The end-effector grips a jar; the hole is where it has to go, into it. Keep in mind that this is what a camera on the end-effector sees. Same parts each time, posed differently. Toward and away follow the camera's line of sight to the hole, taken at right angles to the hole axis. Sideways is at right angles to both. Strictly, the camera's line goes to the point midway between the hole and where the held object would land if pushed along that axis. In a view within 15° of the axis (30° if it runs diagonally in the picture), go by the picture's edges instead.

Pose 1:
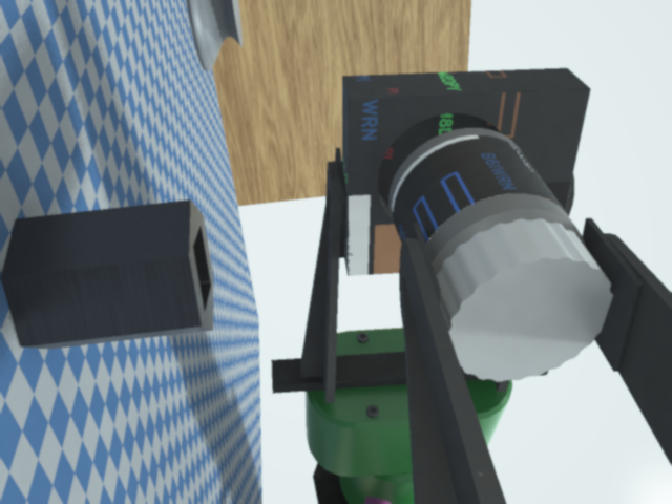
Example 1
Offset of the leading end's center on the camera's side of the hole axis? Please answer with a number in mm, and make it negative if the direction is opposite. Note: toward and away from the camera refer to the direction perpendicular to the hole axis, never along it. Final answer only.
2.6

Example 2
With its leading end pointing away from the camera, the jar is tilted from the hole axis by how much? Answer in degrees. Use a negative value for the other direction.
-7

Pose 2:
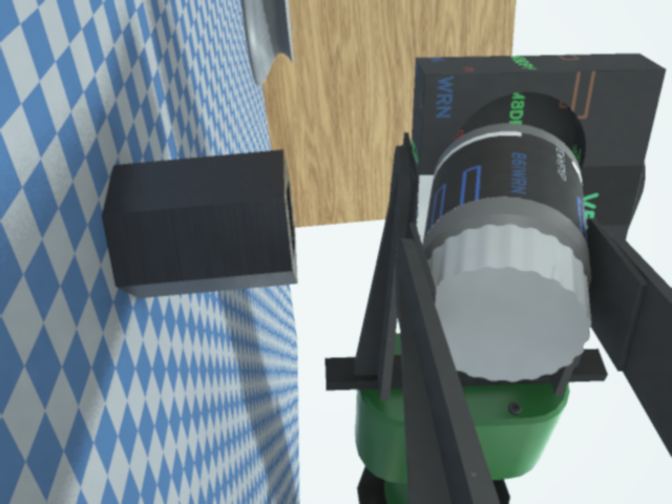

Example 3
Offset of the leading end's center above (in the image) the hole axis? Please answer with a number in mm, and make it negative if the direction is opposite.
0.2

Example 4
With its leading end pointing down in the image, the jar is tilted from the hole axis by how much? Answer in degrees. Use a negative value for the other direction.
-12

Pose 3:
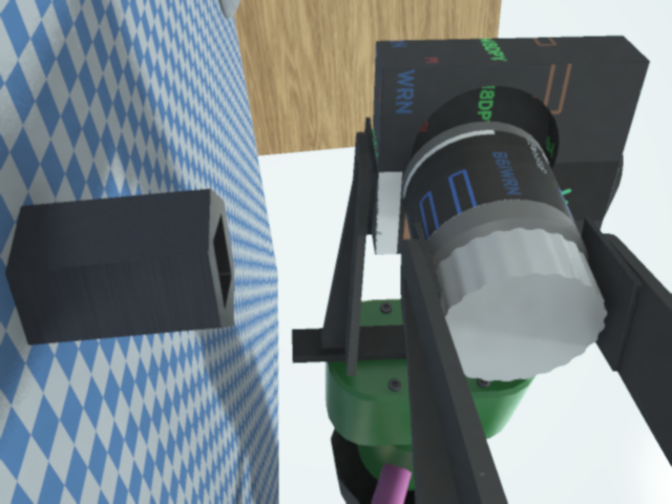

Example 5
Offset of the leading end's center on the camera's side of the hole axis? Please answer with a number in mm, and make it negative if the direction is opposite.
-3.2

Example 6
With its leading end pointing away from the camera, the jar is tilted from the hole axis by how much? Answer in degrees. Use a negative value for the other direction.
-6

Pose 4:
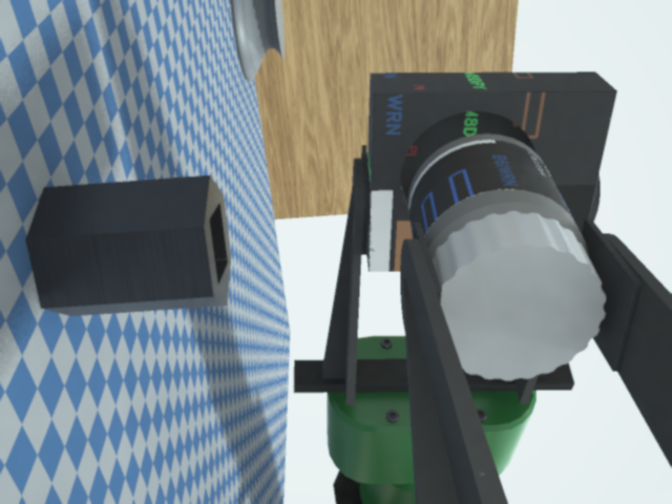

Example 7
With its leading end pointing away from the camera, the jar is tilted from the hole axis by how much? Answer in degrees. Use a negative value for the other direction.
-1

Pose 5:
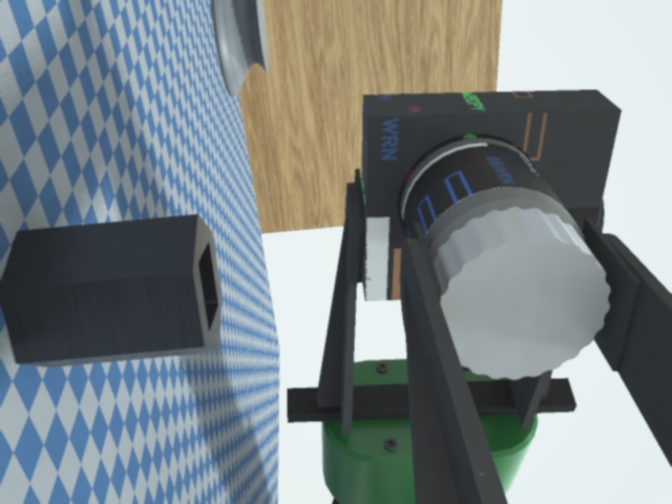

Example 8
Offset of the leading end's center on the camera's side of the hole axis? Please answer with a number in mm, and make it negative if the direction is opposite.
0.2

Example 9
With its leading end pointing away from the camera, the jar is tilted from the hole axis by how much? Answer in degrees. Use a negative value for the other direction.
1

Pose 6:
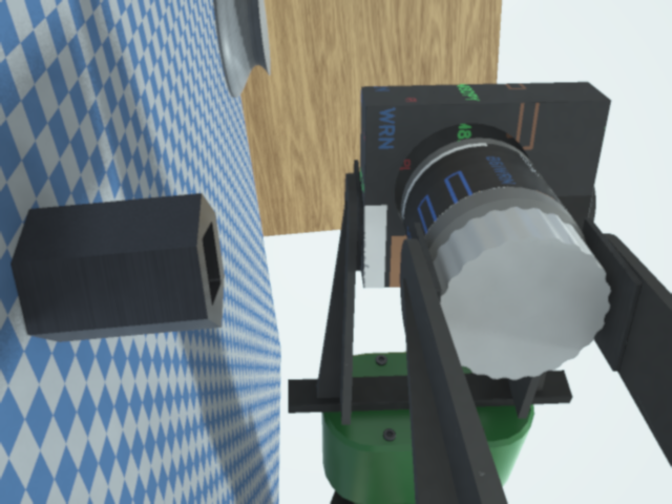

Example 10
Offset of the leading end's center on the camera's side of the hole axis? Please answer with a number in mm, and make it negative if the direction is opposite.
0.0

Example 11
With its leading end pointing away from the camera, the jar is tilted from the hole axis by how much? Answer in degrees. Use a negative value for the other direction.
0

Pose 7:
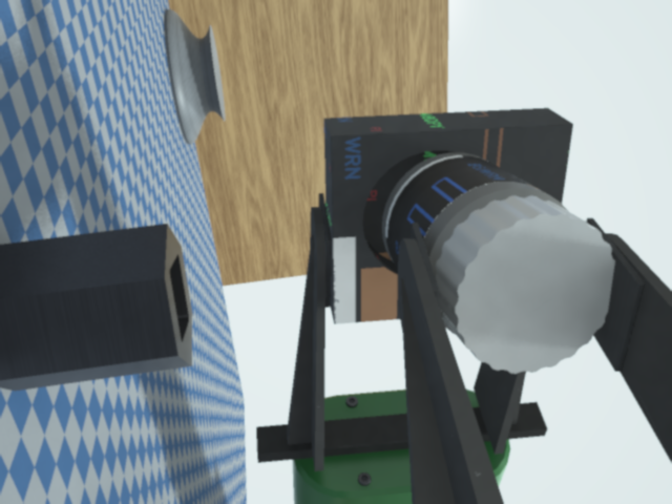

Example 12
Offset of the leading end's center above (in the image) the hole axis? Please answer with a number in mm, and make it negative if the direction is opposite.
0.7

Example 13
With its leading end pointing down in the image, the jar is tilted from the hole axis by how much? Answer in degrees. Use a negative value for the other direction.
5

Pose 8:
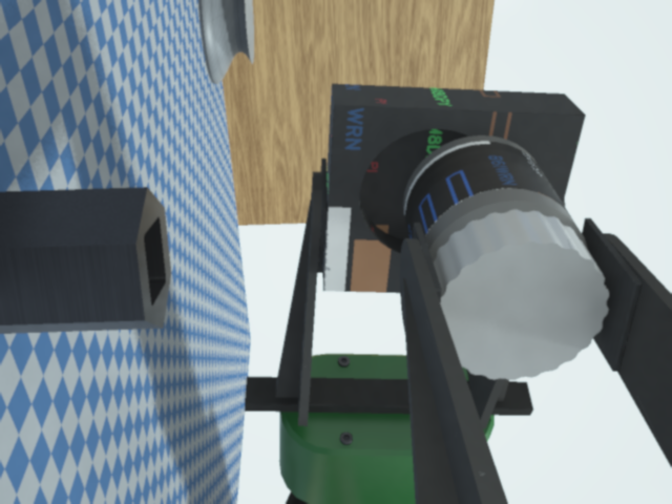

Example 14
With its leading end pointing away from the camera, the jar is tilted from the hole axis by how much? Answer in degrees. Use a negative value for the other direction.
-1
